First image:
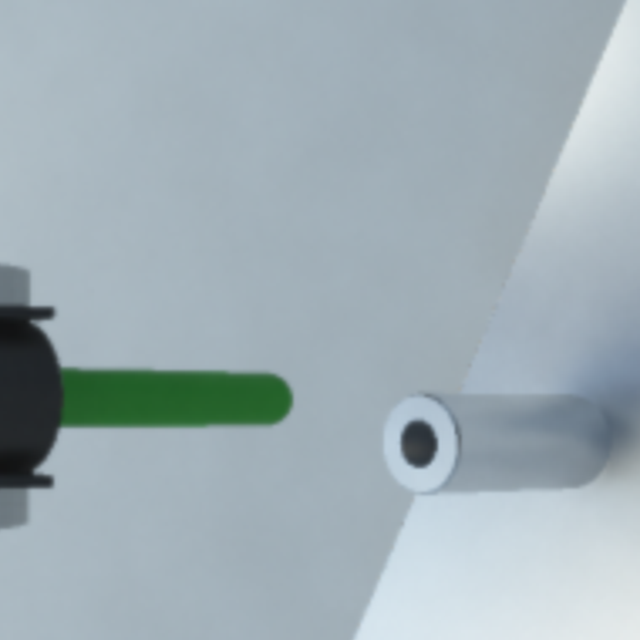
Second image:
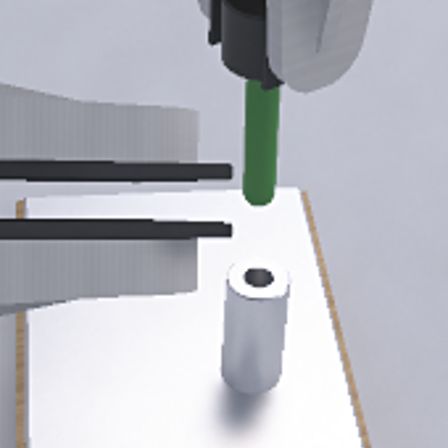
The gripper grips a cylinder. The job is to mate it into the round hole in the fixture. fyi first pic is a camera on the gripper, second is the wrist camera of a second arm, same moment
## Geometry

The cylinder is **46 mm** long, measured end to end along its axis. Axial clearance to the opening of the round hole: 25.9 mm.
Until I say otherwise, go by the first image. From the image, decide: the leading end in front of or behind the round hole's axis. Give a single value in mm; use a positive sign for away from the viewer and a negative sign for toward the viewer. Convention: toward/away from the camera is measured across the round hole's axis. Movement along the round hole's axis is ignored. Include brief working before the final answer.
The first image: leading end at (285, 399), round hole at (418, 443)
The second image: leading end at (258, 203), round hole at (258, 277)
Let g be the gap along the axis, d the offset away from the first image's camera, and s the offset downward in the first image
s ≈ -5.5 mm
In the first image it looks 13.9 mm out along the axis: 0.7 g + 0.71 d + 0.02 s = 13.9
In the second image it looks -1.1 mm across the axis (right is positive): 0.77 d - 0.64 s = -1.1
Solving: g = 26.1 mm, d = -6.0 mm
Answer: -6.0
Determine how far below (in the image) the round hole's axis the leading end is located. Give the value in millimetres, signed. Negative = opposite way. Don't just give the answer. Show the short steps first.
Leading end at (285, 399), round hole at (418, 443)
Gap along the axis ≈ 25.9 mm
Pushed straight in, it lands at (454, 400)
Its miss has a component of 43.0 px toward the top of the picture
Scale that way ≈ 7.88 px/mm
Offset = 43.0 / 7.88 = 5.5 mm
Answer: -5.5
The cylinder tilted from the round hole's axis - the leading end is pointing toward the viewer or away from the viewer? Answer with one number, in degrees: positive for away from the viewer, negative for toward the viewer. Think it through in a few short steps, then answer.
Leading end at (285, 399)
30 mm back along its center line: (55, 397)
If it were straight, that would be at (50, 397)
The difference has a component of 5.0 px toward the viewer
At about 4.31 px/mm, that's 5.0 / 4.31 = 1.2 mm
Its rear end leans asin(1.2 / 30) = 2° that way, so its leading end points away from the viewer
Answer: +2
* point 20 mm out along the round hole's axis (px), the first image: (293, 445)
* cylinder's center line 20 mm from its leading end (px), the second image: (261, 118)
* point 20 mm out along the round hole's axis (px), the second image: (264, 201)
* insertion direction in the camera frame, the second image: [-0.02, 0.77, 0.64]
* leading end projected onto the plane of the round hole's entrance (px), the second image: (250, 303)
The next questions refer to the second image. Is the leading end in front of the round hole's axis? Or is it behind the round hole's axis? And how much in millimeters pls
8.0 mm in front
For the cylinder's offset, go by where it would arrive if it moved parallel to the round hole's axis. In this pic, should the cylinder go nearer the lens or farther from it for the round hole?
Farther
